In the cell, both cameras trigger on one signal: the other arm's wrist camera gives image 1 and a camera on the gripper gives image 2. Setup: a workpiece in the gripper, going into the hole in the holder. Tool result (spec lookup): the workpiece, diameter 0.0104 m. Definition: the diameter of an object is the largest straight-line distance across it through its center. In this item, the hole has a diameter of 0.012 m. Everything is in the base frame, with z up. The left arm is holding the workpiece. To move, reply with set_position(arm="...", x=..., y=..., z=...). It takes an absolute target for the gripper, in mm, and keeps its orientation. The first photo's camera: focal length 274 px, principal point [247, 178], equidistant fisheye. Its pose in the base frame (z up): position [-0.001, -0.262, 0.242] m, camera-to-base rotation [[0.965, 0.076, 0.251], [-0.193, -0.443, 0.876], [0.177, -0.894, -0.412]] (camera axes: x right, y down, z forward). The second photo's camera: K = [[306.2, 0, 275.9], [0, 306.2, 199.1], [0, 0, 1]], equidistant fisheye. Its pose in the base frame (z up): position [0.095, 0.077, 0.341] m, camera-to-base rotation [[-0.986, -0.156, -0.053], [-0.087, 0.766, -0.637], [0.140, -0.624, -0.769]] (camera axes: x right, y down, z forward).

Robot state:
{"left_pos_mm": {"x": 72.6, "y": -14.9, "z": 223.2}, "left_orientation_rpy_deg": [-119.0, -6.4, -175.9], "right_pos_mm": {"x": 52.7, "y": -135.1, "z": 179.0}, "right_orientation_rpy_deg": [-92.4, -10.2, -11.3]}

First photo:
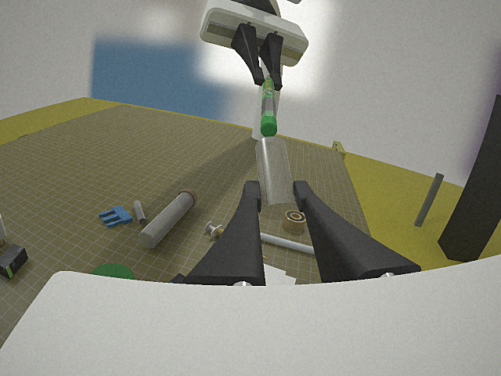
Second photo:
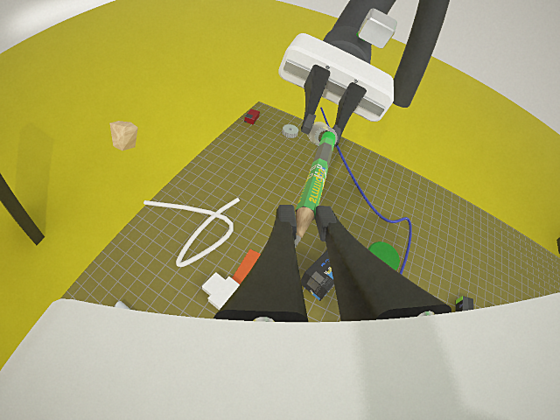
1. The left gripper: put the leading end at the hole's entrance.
set_position(arm="left", x=72.9, y=-22.7, z=216.1)

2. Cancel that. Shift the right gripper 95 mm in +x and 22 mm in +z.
set_position(arm="right", x=147.7, y=-135.1, z=201.0)
